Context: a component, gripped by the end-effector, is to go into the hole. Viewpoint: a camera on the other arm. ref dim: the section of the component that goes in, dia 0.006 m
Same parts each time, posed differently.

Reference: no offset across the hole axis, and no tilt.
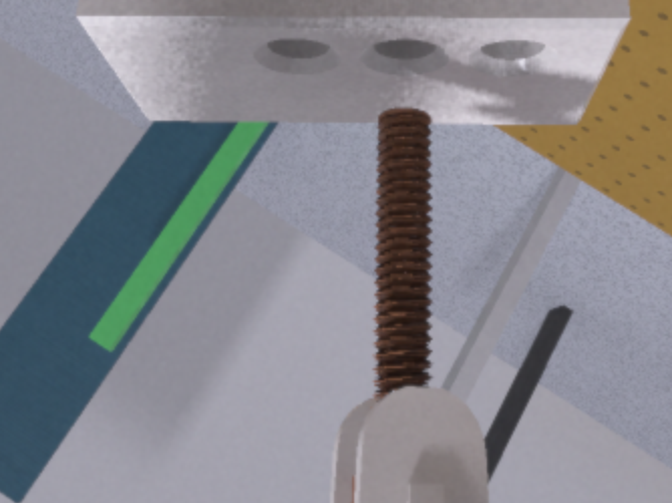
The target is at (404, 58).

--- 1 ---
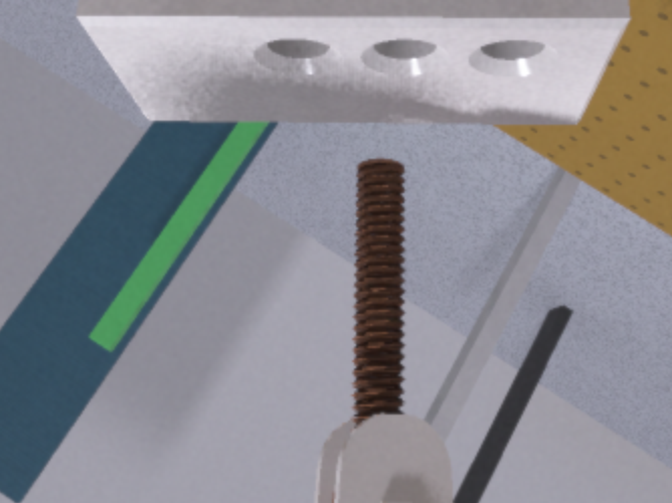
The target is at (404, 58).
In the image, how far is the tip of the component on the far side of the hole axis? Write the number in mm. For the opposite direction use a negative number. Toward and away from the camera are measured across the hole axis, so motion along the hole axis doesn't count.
+13.1

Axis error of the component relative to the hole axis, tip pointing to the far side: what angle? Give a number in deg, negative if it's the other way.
+2

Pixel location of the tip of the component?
(380, 165)

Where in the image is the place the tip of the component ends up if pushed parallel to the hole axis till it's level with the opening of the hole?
(381, 100)

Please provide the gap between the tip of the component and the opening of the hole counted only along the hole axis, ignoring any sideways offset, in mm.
8.4 mm

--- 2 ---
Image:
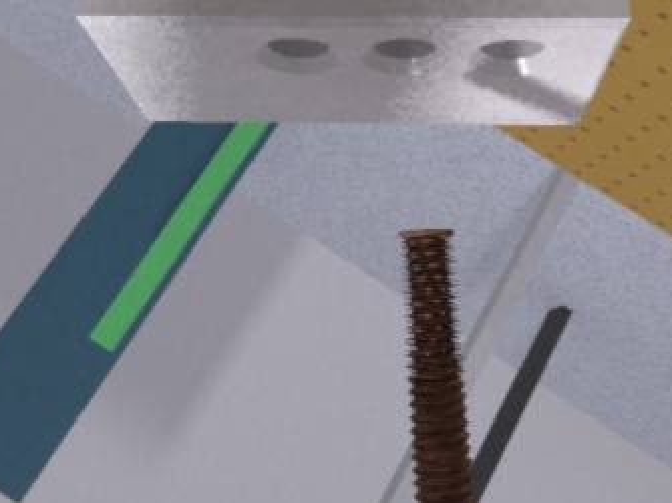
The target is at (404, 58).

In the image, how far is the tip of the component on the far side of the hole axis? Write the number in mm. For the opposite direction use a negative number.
-0.7

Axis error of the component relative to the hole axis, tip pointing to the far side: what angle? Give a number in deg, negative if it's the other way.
-11

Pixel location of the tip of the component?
(425, 231)

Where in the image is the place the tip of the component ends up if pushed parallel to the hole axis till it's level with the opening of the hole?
(425, 55)

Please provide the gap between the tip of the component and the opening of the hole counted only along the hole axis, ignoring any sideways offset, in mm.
19.6 mm

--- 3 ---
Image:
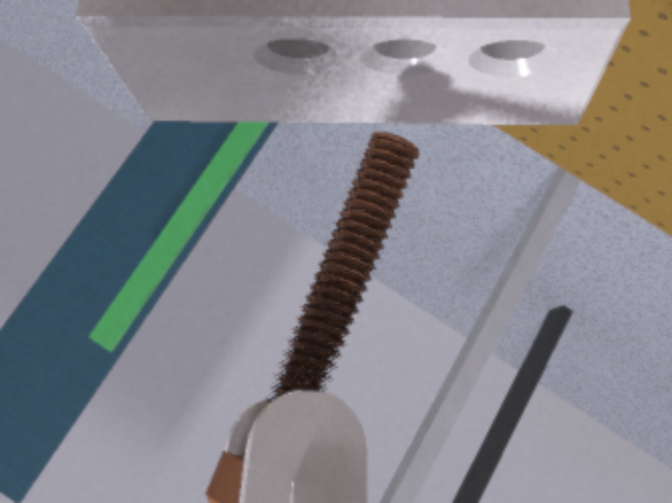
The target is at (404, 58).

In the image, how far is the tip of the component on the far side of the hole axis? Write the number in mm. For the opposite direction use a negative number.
+3.5

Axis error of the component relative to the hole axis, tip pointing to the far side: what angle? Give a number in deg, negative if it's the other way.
-1

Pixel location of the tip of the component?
(396, 142)

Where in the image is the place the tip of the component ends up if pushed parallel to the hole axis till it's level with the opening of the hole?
(396, 70)

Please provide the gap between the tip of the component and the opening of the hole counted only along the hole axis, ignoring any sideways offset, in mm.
8.7 mm
